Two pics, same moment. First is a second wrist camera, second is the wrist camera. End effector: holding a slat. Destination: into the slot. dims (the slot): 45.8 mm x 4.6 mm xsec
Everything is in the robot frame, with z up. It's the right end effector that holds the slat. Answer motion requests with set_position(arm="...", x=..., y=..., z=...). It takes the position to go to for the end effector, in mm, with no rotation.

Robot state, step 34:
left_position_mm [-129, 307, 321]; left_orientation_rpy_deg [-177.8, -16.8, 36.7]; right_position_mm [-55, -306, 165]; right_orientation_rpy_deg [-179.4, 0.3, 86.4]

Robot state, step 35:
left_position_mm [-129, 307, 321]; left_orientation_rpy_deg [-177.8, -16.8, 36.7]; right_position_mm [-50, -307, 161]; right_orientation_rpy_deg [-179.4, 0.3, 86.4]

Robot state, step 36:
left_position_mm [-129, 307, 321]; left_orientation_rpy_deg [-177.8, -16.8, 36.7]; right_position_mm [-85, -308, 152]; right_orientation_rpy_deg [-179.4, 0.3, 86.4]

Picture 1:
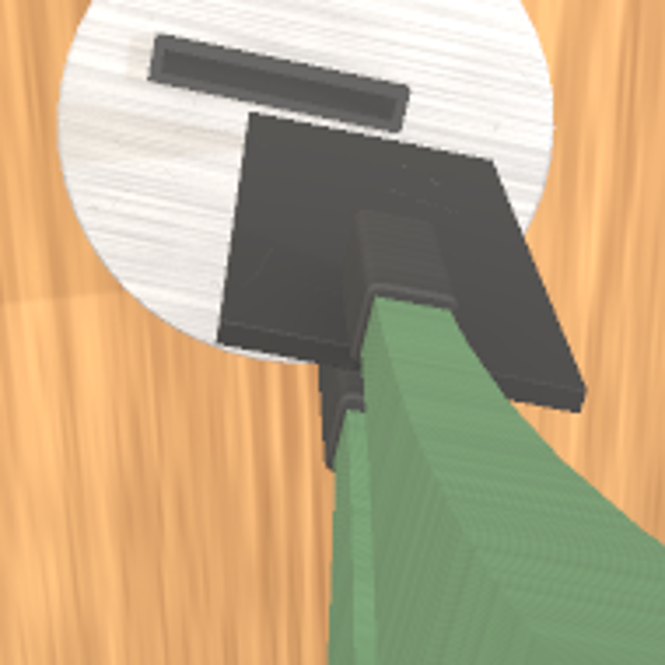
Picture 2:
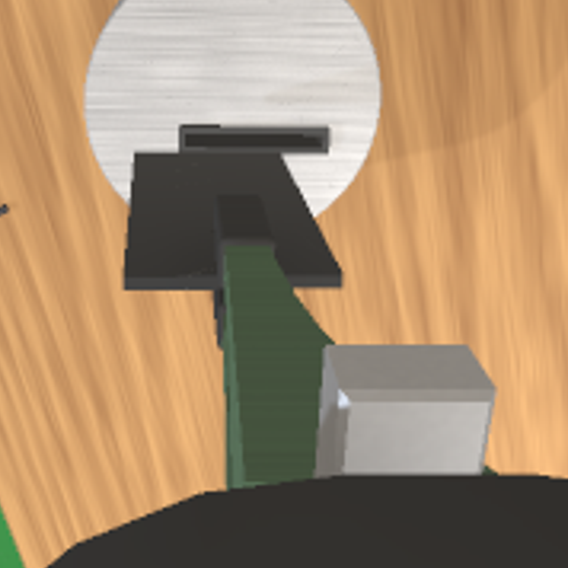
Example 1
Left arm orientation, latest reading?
[-177.8, -16.8, 36.7]
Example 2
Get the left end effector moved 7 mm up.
set_position(arm="left", x=-129, y=307, z=328)
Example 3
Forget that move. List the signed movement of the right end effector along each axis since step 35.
[-35, -1, -9]
